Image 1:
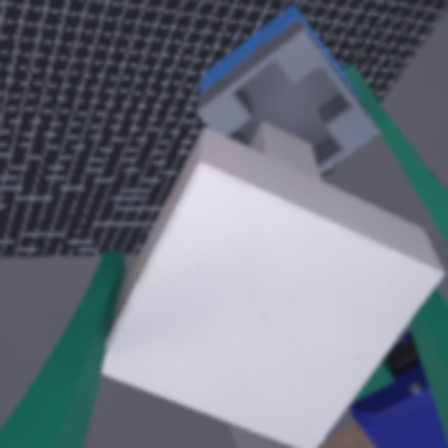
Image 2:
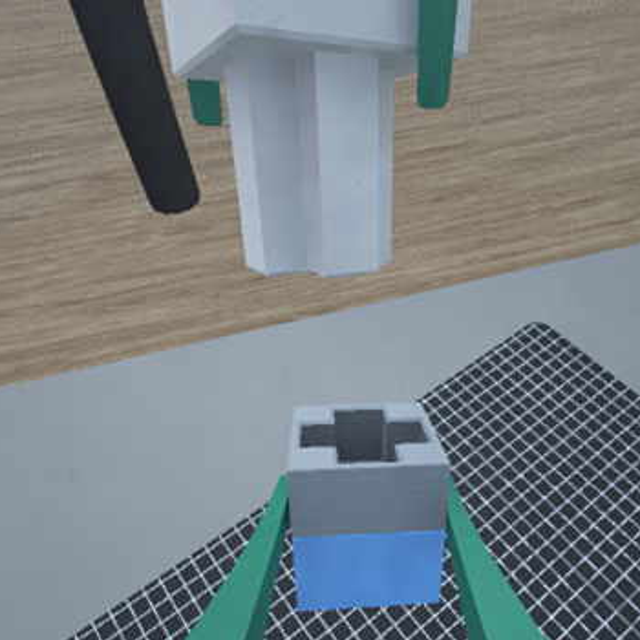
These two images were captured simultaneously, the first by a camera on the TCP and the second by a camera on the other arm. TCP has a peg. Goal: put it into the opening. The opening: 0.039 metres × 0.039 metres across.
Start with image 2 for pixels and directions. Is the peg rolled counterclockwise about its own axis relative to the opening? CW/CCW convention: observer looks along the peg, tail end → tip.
Yes

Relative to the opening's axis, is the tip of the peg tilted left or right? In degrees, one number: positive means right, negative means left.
1

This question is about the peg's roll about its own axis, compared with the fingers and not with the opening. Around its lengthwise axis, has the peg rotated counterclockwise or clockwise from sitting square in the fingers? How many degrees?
29 degrees clockwise

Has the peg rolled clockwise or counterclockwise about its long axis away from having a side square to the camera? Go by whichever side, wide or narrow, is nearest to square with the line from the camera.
Counterclockwise

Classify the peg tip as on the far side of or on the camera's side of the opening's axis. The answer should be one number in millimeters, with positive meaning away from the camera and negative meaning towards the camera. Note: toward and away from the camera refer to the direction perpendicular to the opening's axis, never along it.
4.7

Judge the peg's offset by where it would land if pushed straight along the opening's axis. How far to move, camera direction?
4.7 mm toward the camera.
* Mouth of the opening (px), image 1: (289, 122)
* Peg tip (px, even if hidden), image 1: (255, 187)
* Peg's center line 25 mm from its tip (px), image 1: (257, 230)
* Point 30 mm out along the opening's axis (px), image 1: (295, 154)
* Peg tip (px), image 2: (320, 266)
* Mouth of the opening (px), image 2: (363, 431)
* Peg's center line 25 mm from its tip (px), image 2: (314, 163)
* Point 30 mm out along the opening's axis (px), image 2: (363, 335)
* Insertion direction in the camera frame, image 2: [0.00, 0.90, 0.44]
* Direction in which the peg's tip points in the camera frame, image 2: [0.01, 0.89, 0.46]
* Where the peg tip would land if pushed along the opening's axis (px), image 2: (326, 425)
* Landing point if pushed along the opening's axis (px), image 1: (253, 131)

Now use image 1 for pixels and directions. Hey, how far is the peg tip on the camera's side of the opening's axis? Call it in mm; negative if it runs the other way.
-1.3
